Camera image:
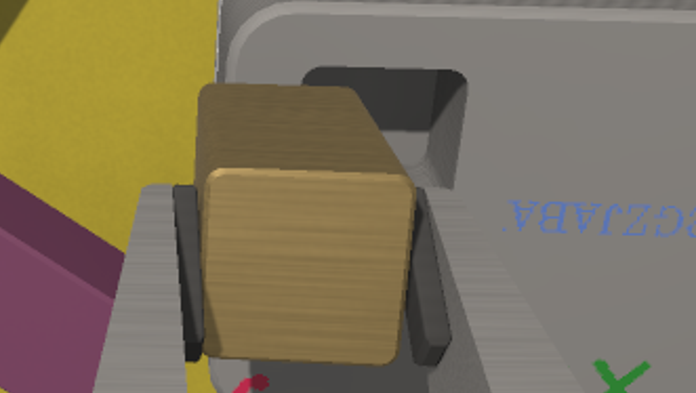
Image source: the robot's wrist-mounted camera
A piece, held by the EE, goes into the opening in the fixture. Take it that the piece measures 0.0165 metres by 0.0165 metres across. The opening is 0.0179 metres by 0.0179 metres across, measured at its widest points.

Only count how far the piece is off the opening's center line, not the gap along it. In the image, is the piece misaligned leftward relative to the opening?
Yes
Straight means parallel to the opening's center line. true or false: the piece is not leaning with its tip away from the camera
false
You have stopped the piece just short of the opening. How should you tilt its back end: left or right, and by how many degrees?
Left, 2.4°
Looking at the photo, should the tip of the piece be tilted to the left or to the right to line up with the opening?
To the right.
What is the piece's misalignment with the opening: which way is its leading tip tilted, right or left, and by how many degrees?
Left, 2.4 degrees
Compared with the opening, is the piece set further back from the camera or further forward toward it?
Further forward
